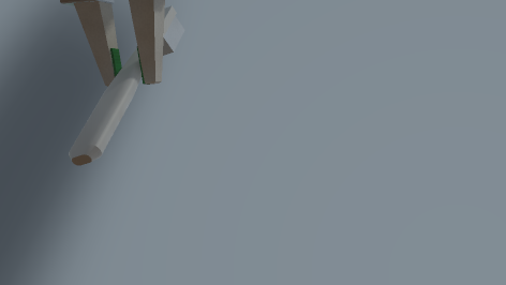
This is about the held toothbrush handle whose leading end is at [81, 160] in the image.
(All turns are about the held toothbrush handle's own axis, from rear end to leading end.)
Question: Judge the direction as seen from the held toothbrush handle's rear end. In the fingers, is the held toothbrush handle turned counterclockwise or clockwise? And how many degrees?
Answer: clockwise, 14°

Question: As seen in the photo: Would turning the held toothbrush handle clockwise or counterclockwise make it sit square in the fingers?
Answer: clockwise
